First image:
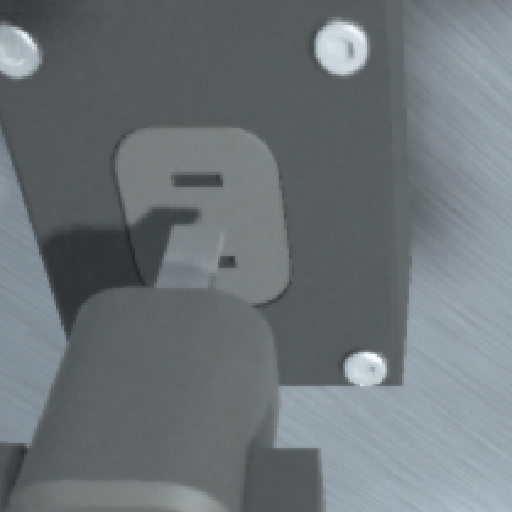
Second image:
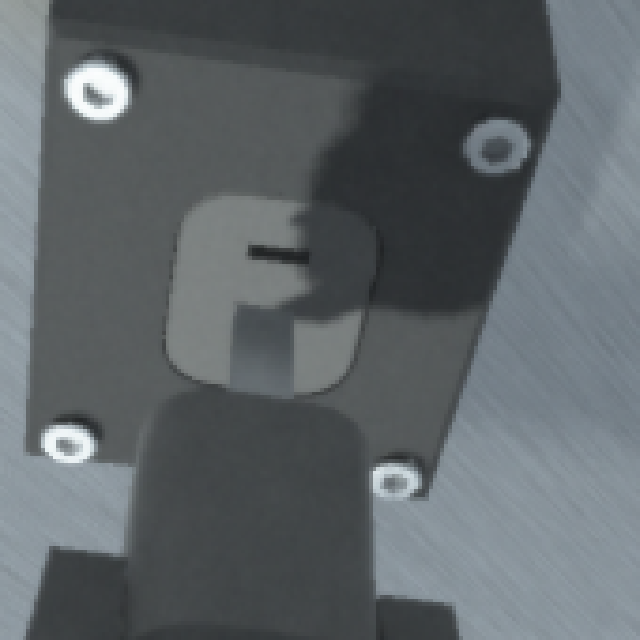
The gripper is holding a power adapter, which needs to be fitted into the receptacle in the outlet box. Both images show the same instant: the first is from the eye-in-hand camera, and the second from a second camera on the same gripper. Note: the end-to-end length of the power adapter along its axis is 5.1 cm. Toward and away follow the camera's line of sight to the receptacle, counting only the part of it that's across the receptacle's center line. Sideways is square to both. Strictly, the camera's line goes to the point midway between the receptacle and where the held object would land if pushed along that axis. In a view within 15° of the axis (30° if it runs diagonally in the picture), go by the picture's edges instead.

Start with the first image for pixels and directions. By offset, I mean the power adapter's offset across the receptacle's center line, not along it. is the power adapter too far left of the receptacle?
no
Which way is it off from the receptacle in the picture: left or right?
Right
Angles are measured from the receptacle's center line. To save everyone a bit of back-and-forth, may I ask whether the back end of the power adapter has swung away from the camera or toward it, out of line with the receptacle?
Away
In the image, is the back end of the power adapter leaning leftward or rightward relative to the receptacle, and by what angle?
Rightward, 2°
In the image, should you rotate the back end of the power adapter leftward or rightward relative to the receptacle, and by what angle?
Leftward, 2°
